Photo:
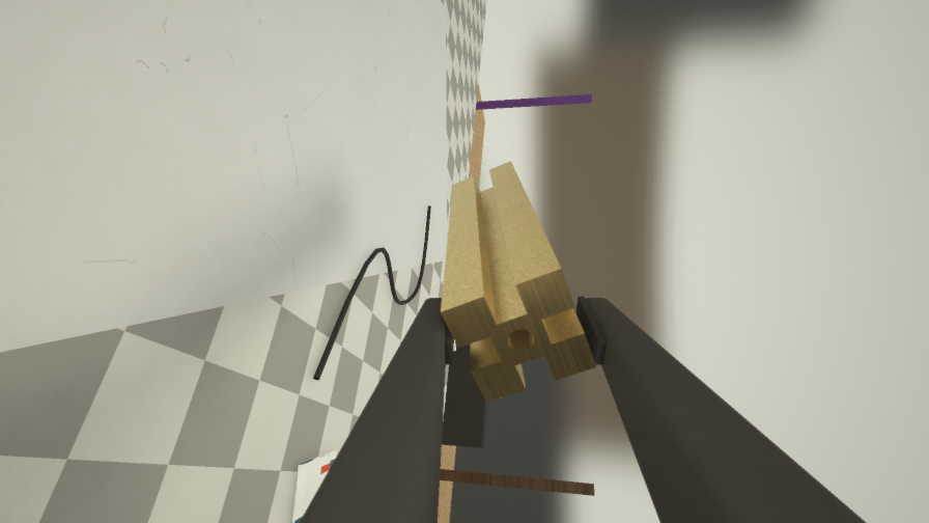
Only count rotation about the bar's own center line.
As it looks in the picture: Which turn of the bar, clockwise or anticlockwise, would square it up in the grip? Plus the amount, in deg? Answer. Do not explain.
clockwise, 23°
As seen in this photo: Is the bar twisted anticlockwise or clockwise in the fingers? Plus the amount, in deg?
anticlockwise, 23°
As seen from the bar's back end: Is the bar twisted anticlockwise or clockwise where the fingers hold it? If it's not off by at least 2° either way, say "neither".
anticlockwise
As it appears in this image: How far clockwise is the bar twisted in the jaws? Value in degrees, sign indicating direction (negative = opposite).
-23
